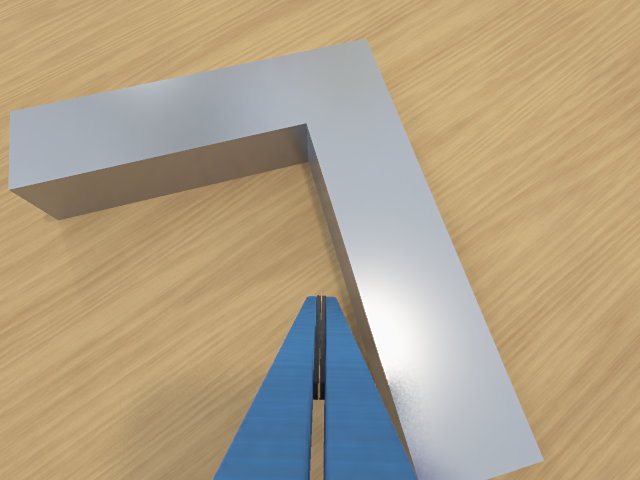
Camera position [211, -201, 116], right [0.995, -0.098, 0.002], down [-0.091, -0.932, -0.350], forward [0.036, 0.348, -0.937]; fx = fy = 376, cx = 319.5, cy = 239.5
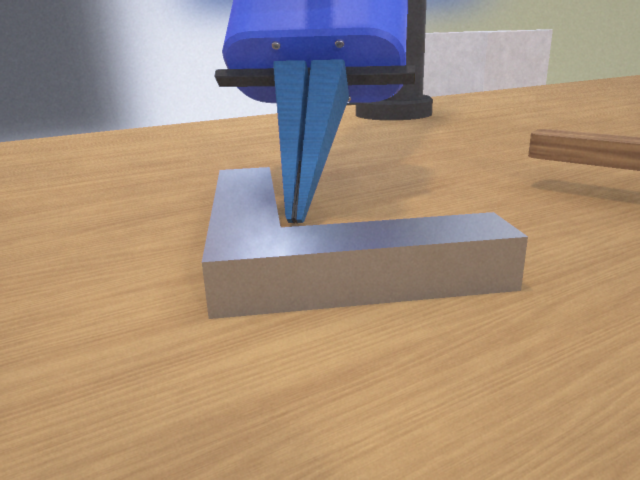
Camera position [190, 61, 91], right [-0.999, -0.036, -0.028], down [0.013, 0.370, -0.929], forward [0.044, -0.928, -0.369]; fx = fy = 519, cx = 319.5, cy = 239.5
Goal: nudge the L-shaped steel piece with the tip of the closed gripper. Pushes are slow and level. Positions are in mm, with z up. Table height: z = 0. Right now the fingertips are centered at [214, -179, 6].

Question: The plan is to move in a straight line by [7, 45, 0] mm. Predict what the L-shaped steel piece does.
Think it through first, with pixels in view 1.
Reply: The push goes from [321, 302] to [327, 169].
In view 1, it goes mostly up.
The center of mass is at [292, 192]. Projected to the push's height, it's at [293, 199].
The push's line passes right of the center of mass.
Pushing up, right of the center of mass, turns it counterclockwise.
Answer: It slides, and turns counterclockwise by about 5° (seen from above).
